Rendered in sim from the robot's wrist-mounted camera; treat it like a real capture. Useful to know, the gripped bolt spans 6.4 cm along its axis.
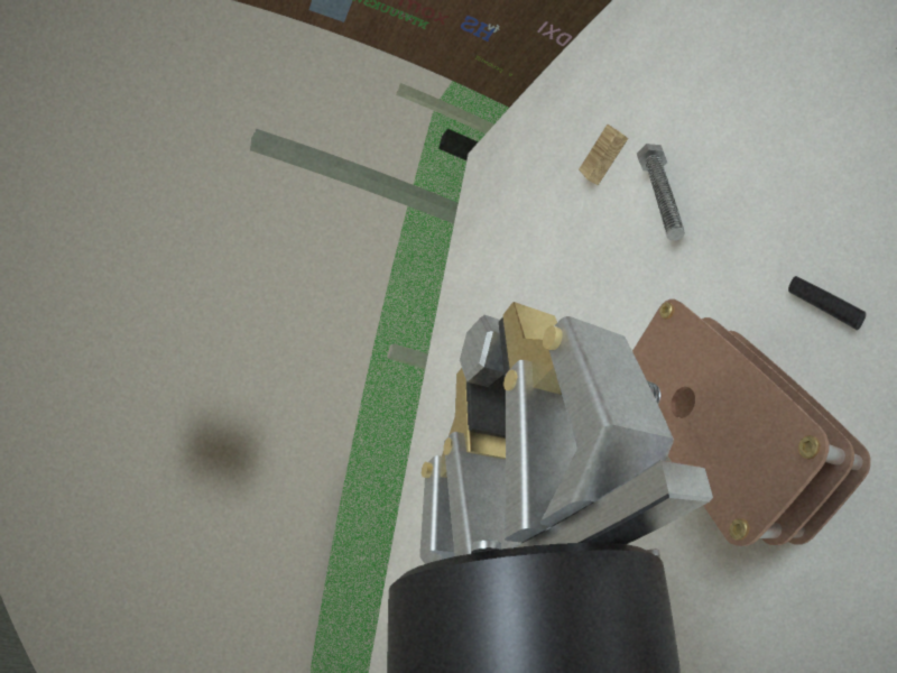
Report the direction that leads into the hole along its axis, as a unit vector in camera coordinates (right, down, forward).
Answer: [0.89, 0.28, 0.35]
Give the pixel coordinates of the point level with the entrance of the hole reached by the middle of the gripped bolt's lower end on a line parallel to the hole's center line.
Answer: (676, 406)
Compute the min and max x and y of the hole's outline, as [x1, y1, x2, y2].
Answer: [670, 386, 695, 418]
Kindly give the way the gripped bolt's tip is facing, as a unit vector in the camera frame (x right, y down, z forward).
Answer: [0.91, 0.26, 0.33]
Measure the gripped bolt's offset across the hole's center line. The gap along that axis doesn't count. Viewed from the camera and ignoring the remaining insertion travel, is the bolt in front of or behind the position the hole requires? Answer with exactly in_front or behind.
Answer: behind
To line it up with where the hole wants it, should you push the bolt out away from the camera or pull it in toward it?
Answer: Pull in
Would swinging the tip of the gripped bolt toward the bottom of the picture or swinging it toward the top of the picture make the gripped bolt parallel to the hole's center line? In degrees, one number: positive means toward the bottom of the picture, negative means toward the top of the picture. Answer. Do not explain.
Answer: 1
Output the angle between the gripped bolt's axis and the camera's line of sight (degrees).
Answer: 46
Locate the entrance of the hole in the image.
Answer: (682, 402)
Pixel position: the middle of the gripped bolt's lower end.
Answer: (650, 398)
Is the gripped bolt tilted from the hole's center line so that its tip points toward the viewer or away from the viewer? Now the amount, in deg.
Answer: 1° toward
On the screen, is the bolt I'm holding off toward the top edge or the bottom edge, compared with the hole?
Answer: bottom
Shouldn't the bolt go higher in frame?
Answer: Yes
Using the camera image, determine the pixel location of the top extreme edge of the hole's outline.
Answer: (687, 386)
